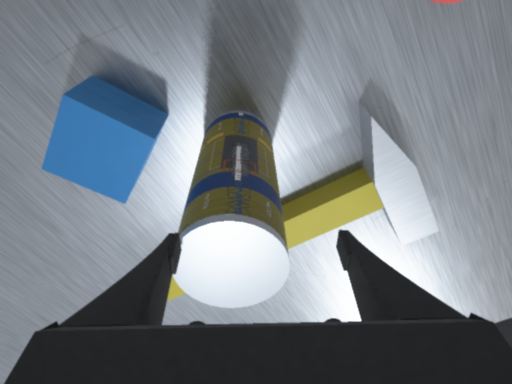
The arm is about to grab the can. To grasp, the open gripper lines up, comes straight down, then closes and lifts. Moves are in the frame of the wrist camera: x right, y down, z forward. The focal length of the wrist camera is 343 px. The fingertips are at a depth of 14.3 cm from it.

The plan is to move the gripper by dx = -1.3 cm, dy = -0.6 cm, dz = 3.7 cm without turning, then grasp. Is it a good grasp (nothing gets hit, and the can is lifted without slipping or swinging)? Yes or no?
Yes

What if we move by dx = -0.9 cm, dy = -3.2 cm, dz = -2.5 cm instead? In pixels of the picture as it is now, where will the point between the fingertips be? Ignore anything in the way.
[232, 156]

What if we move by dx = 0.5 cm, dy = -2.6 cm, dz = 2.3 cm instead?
[268, 179]

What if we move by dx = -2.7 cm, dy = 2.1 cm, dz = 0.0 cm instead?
[194, 290]

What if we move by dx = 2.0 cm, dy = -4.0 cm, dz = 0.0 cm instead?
[308, 144]
